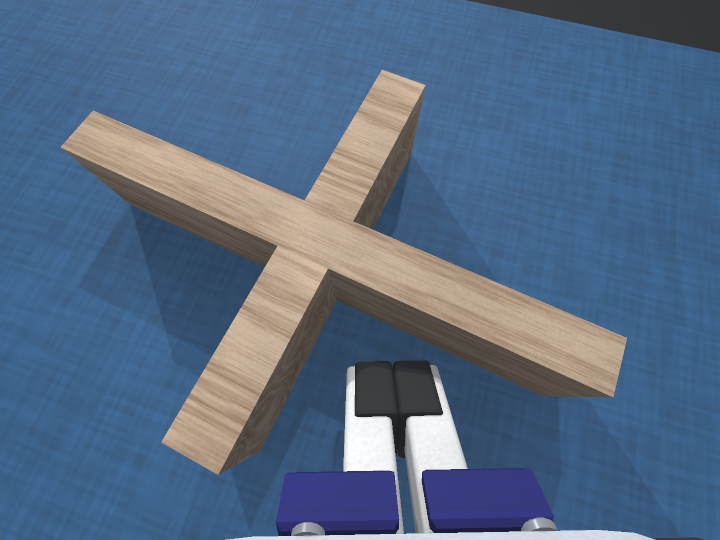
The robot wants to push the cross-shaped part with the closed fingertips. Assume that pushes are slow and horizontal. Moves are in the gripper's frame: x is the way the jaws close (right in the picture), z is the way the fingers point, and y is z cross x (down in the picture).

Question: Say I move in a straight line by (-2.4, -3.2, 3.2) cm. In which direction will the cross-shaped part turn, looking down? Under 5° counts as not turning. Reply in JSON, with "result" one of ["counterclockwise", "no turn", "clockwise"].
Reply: {"result": "no turn"}

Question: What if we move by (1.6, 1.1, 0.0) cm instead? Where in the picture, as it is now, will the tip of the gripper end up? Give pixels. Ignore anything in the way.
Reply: (444, 408)
